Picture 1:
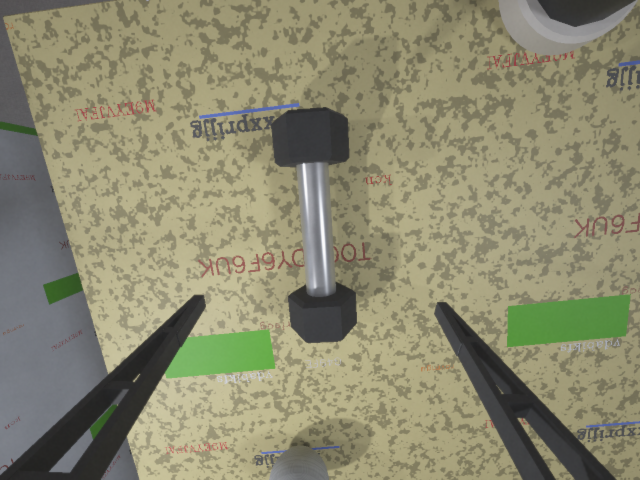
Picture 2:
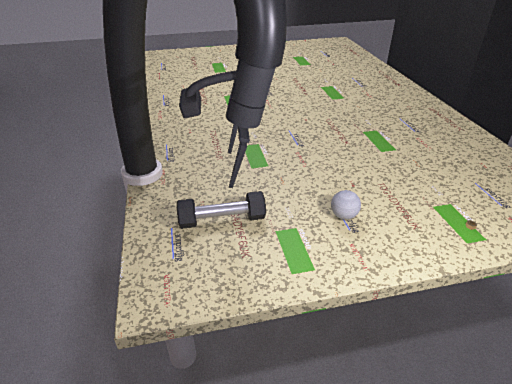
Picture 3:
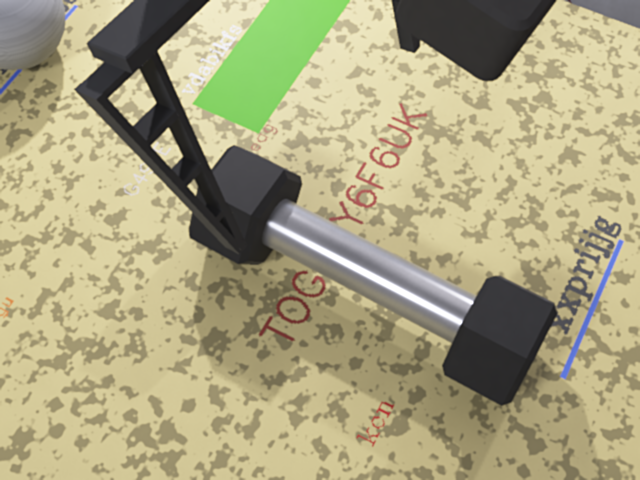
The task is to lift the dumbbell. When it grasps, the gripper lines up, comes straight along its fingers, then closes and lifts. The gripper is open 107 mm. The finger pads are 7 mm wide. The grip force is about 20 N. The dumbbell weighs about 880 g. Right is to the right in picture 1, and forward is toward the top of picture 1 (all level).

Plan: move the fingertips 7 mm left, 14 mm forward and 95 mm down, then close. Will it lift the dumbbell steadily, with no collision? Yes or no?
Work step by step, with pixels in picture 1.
Open fingertips: [246, 235] and [379, 239]
Their height above the table: 19 mm
Way in: clear.
The fingers overlap it by 19 mm from their tips.
Width at the pads: 24 mm
Once gripped, the pads press on it about 5° from head-on.
Weight: about 880 g
Center of mass: [317, 230]
The pads can hold that.
Answer: Yes

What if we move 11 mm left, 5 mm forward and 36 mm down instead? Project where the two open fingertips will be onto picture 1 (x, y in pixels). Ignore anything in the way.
[212, 268] and [392, 273]

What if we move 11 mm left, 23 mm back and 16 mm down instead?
[201, 329] and [399, 335]
